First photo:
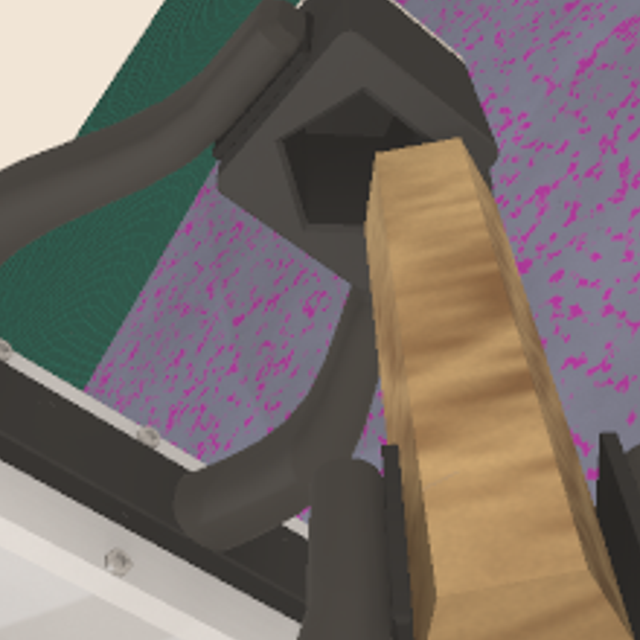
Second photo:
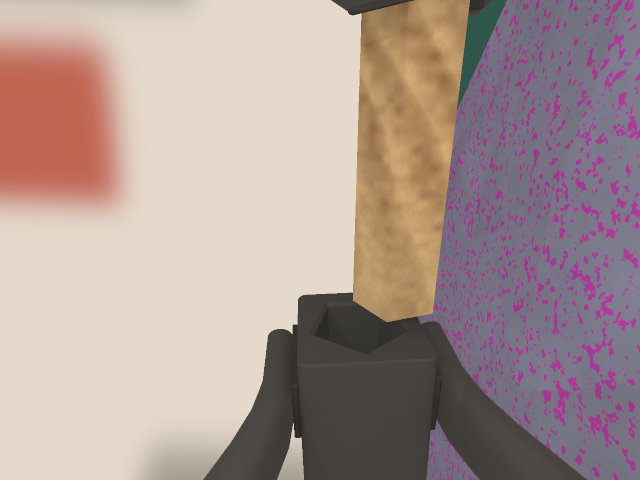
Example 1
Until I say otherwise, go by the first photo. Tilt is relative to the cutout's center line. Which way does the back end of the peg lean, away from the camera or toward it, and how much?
Away from the camera, 2.0 degrees.
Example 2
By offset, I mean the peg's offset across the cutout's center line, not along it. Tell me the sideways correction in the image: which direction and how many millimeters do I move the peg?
Left, 9.2 mm
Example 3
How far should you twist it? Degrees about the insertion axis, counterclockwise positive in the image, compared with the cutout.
+21.2
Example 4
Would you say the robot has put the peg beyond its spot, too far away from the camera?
Yes
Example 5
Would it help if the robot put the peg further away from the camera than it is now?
No
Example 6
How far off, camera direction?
4.5 mm too far from the camera.
